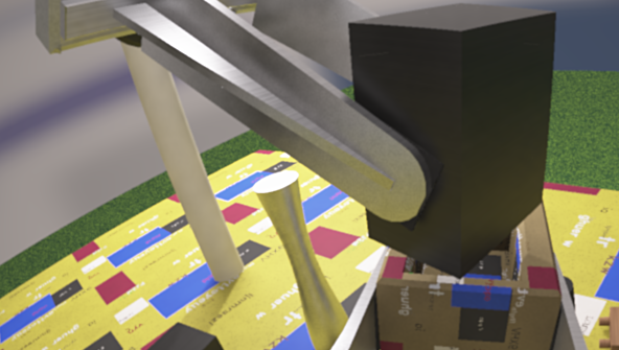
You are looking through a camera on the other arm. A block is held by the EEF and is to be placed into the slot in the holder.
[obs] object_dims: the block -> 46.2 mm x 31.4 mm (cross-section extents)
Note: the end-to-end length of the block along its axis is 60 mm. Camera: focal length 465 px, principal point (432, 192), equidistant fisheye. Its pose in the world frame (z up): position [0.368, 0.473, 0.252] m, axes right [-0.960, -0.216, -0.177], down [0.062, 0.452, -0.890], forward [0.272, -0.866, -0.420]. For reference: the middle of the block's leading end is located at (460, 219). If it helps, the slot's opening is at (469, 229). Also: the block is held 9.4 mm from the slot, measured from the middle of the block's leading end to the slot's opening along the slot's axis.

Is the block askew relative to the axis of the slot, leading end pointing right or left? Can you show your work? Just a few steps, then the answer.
Leading end at (460, 219)
50 mm back along its center line: (461, 50)
If it were straight, that would be at (469, 50)
The difference has a component of 7.9 px left
At about 3.95 px/mm, that's 7.9 / 3.95 = 2.0 mm
Its tail end leans asin(2.0 / 50) = 2° that way, so its leading end points right
=> right
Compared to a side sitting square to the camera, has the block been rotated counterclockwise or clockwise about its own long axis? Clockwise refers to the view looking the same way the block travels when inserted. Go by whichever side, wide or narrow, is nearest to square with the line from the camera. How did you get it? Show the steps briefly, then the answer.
Across its leading end, its midline runs from (419, 204) to (506, 236)
Square to the camera, that would run from (408, 219) to (513, 220)
So it's rolled about 34° clockwise
=> clockwise
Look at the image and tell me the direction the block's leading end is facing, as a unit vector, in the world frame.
[0.16, -0.03, -0.99]
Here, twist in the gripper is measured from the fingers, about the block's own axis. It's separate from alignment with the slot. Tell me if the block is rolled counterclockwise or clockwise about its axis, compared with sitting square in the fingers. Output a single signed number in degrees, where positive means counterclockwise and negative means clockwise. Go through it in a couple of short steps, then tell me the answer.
Across its leading end, its midline runs from (419, 204) to (506, 236)
Square in the fingers, that would run from (415, 207) to (510, 232)
So it's rolled about 9° clockwise
=> -9
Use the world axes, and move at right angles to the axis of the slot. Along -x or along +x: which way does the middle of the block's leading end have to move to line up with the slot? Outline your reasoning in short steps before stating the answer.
Move right ≈ 3.0 mm, along [-0.97, -0.12, -0.20]
Move to the far side ≈ 10.0 mm, along [0.12, -0.99, 0.02]
x: 3.0 × -0.97 + 10.0 × 0.12 = -1.7 mm
=> -x
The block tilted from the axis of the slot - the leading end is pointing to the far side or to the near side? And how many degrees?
far side, 1°
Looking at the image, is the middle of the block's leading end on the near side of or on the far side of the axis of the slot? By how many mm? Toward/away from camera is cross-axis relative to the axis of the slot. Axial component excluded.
near side, 10.0 mm
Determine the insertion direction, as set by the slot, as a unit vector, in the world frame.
[0.20, 0.00, -0.98]
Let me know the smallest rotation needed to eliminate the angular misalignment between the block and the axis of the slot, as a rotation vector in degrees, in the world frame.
[1, -2, 0]
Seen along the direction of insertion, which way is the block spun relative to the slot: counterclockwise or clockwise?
It's spun clockwise.
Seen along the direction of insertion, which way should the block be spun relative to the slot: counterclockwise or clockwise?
It should be spun counterclockwise.
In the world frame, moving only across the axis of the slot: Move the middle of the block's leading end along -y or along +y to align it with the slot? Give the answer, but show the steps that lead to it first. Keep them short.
Move right ≈ 3.0 mm, along [-0.97, -0.12, -0.20]
Move to the far side ≈ 10.0 mm, along [0.12, -0.99, 0.02]
y: 3.0 × -0.12 + 10.0 × -0.99 = -10.3 mm
=> -y
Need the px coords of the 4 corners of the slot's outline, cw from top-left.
(428, 192), (515, 198), (523, 276), (410, 268)
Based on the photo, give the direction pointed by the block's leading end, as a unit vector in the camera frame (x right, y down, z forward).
[0.02, 0.88, 0.48]
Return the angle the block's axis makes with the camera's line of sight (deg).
58°
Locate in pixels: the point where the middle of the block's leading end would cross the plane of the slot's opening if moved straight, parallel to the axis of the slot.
(459, 245)
